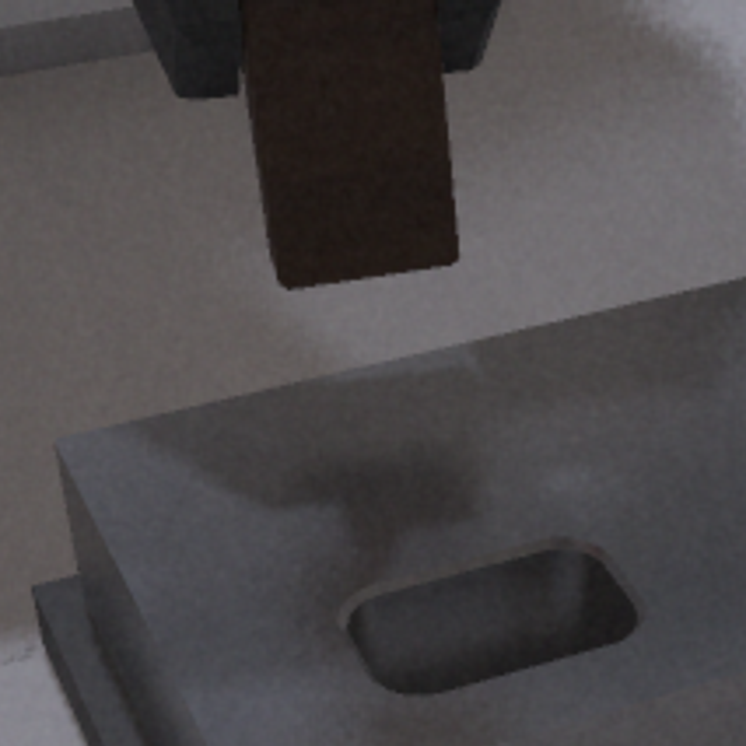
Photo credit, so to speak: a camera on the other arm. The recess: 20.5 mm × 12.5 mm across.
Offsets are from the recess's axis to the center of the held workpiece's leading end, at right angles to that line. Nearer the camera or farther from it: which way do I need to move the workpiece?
Nearer the camera.
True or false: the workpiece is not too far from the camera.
False
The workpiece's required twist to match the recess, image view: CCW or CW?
CCW
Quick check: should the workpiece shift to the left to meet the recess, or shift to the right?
It should shift to the right.
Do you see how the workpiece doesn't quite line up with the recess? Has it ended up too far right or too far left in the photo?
It's ended up too far left.
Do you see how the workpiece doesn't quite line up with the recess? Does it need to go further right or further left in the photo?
It needs to go further right.
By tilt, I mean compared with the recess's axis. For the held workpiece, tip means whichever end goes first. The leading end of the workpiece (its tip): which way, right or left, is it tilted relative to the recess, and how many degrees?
Right, 2°
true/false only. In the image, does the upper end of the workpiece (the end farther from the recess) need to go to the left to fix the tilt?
false
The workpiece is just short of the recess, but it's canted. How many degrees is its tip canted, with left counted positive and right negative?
-2°
